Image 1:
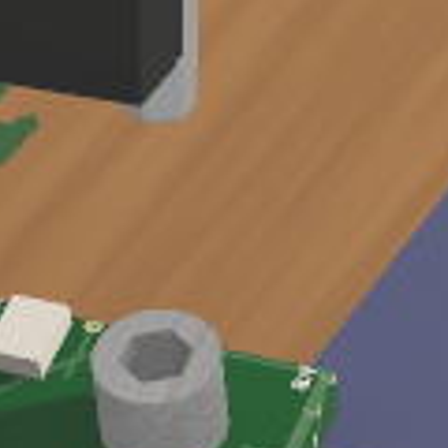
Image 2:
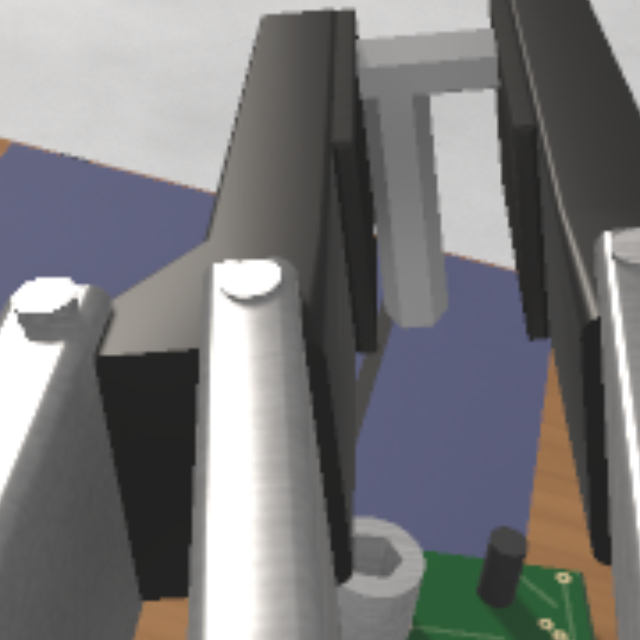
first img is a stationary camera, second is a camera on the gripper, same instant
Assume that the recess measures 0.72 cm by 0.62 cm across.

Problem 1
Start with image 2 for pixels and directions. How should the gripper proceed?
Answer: Swing the grasped Allen key's back end 15 deg to the right and 3 deg further from the camera, pivoting on its tip. Move the grasped Allen key 1.0 mm to the right and 2.7 mm nearer to the camera. Then guide it straight in.
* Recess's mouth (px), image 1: (156, 356)
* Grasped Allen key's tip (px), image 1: (157, 108)
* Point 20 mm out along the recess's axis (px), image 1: (137, 200)
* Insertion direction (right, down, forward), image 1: [0.05, 0.79, 0.61]
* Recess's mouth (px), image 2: (372, 555)
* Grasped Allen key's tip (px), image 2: (417, 312)
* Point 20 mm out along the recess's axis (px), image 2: (403, 415)
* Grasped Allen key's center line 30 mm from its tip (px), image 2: (392, 67)
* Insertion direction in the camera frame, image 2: [-0.17, 0.92, 0.35]
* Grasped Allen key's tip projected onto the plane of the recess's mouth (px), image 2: (368, 537)
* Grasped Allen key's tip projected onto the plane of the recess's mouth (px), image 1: (186, 358)
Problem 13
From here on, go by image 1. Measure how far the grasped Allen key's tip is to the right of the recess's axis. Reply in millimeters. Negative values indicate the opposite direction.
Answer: +2.8
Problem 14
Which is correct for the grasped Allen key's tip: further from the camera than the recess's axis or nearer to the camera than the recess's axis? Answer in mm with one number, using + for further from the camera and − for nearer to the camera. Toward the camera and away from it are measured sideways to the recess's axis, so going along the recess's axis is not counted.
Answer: -0.8
